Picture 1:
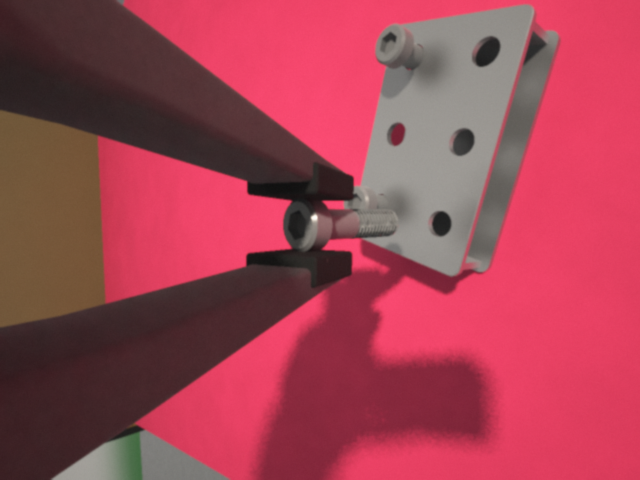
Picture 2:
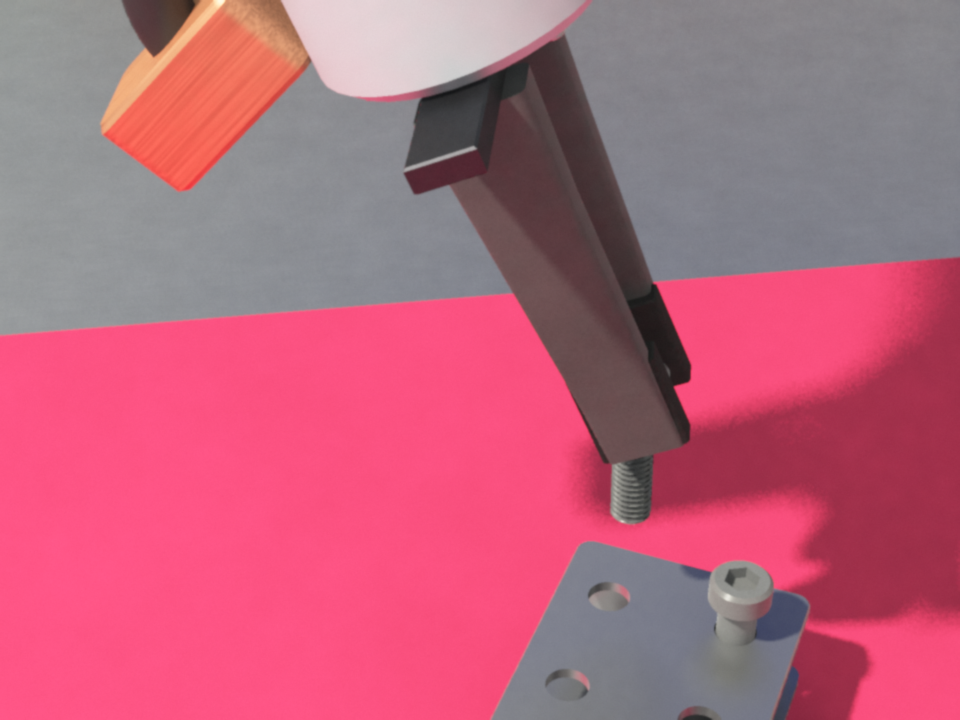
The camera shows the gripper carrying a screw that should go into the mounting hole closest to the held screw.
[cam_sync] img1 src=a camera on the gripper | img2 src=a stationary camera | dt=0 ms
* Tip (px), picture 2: (630, 512)
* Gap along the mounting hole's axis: 28.2 mm
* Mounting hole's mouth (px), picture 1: (439, 223)
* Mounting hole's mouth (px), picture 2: (609, 596)
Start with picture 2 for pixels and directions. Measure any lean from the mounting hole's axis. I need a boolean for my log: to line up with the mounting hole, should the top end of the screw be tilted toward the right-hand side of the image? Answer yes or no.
yes
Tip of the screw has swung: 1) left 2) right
2
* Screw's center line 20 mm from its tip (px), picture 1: (350, 223)
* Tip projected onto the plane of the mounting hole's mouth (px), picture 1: (431, 224)
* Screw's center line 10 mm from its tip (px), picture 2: (632, 480)
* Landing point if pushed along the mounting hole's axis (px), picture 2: (623, 597)
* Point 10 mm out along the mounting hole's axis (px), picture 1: (425, 223)
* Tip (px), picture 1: (388, 222)
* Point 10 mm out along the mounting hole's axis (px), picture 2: (611, 567)
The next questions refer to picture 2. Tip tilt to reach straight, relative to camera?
2° away from the camera.
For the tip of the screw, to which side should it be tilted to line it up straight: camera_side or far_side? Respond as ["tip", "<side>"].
["tip", "far_side"]
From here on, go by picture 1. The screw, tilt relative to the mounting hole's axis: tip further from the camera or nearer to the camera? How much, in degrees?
2° further
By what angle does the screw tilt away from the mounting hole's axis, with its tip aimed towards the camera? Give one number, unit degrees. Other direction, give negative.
-2
